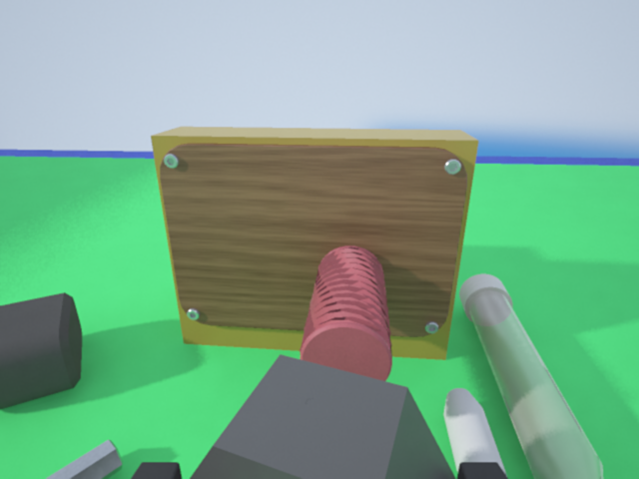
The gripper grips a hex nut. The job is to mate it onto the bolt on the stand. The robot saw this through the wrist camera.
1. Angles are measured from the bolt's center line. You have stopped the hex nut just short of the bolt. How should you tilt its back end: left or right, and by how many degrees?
Right, 15°
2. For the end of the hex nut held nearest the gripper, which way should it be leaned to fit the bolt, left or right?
right
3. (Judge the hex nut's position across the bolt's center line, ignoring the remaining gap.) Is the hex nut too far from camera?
No
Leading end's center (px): [338, 452]
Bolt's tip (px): [345, 363]
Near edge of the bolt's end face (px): [347, 327]
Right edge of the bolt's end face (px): [389, 367]
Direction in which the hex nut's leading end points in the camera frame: [0.36, -0.35, 0.87]
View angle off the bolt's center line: 40°
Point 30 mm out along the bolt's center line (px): [339, 475]
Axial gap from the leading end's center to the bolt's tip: 27.1 mm
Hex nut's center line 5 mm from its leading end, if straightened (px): [337, 477]
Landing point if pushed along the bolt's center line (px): [344, 356]
